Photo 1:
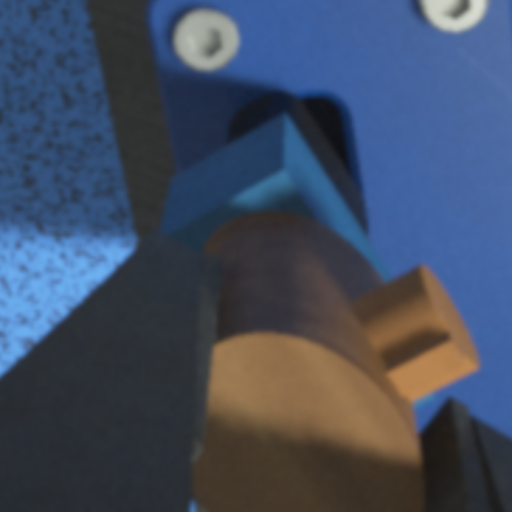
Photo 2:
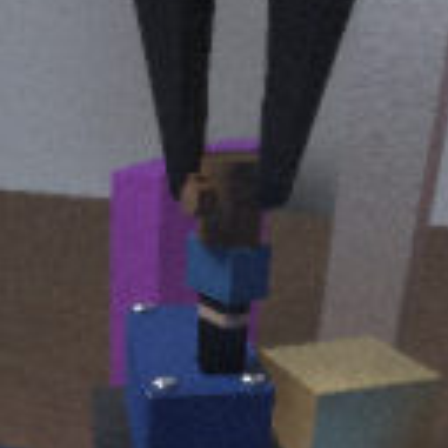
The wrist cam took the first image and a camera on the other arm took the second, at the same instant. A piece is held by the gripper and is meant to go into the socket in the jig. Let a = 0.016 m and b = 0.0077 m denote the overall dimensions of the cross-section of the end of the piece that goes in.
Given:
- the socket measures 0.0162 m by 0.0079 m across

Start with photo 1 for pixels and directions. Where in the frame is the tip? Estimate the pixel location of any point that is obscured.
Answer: (297, 164)
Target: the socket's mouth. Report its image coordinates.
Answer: (310, 177)
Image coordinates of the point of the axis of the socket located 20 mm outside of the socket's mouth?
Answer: (313, 268)
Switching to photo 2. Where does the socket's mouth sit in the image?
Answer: (215, 364)
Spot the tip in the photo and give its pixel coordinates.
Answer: (220, 365)
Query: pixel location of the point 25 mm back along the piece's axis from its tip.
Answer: (226, 270)
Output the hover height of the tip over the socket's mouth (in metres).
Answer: 0.000
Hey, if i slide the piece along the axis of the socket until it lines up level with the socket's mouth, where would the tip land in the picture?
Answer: (220, 366)
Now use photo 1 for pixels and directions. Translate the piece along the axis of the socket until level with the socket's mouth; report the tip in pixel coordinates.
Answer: (297, 163)
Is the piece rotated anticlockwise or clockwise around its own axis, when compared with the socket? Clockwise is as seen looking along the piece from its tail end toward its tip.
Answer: anticlockwise
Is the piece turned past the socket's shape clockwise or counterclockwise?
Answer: counterclockwise
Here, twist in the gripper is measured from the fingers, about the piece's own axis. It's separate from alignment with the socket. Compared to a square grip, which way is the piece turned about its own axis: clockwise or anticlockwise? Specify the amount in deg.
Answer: 26 deg clockwise
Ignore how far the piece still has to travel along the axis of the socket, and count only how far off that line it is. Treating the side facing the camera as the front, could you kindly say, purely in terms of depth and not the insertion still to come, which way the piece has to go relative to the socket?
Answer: Toward the back
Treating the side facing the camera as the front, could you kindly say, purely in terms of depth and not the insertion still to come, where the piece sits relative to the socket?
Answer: In front of it
